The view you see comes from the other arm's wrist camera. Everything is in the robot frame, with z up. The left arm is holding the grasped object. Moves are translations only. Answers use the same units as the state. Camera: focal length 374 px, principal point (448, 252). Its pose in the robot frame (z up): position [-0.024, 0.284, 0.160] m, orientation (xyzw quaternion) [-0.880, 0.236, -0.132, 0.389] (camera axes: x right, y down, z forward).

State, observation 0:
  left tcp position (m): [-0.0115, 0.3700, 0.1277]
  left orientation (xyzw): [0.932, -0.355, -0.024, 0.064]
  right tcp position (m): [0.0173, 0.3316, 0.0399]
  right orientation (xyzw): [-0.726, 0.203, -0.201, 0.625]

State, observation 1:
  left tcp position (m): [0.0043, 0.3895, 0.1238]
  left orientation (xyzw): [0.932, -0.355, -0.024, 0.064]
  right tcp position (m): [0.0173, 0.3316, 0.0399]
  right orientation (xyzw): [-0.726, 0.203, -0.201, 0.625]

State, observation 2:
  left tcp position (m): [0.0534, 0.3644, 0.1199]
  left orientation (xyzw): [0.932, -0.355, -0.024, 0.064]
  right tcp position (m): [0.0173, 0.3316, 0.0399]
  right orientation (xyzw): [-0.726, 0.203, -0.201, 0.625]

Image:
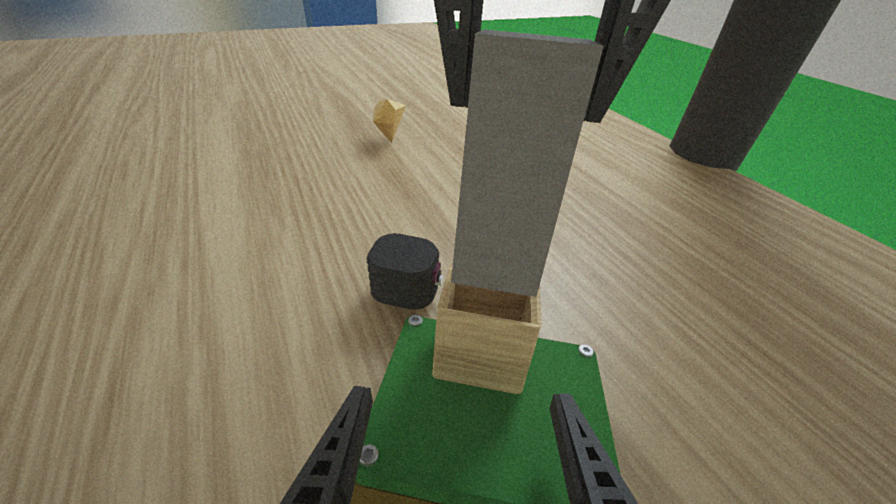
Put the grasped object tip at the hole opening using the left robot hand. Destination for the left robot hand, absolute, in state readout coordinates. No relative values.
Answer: [0.0525, 0.3633, 0.1097]
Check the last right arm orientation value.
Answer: [-0.726, 0.203, -0.201, 0.625]
